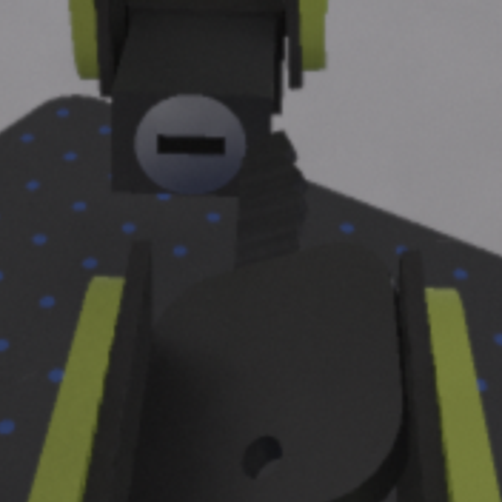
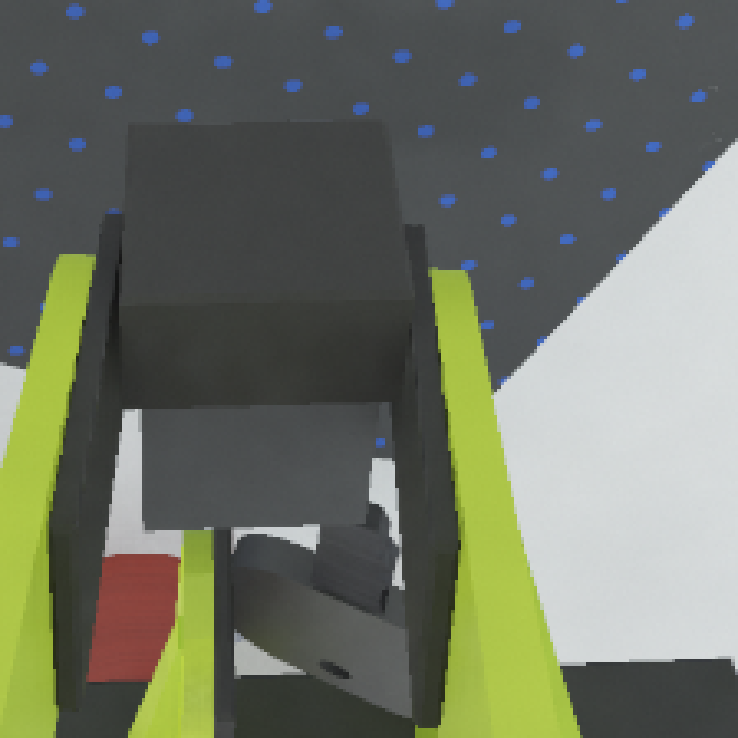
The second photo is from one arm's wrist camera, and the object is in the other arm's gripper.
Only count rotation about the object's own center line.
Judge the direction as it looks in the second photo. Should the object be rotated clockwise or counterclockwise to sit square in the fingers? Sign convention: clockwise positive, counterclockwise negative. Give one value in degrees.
-22.3

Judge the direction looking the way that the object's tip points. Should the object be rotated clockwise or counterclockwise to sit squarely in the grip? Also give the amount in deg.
22.3° clockwise

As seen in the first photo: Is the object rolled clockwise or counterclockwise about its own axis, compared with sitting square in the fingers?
Counterclockwise

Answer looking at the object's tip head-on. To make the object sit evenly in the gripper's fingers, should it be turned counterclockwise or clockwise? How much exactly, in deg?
22.3° counterclockwise
